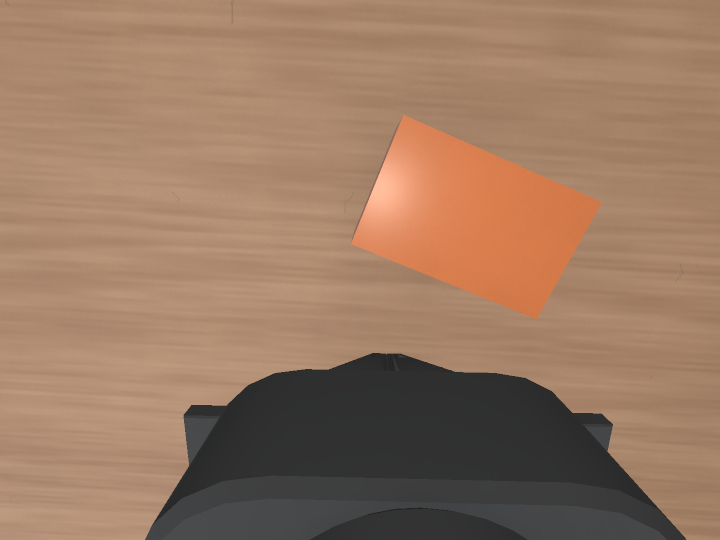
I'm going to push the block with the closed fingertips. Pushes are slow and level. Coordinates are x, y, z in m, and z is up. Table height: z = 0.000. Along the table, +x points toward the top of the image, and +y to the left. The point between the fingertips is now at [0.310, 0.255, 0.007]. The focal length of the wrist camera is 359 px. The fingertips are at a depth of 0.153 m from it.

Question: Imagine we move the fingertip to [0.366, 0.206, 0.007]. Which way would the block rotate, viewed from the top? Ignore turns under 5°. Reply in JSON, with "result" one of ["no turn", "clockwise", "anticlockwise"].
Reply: {"result": "anticlockwise"}
